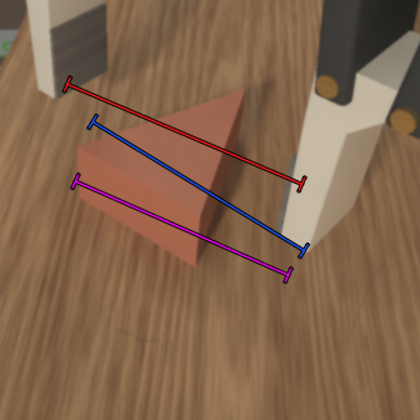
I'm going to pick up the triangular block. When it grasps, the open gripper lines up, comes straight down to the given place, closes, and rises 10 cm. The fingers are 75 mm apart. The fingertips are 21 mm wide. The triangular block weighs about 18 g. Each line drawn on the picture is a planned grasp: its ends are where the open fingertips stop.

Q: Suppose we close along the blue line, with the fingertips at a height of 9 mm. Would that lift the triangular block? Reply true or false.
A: true
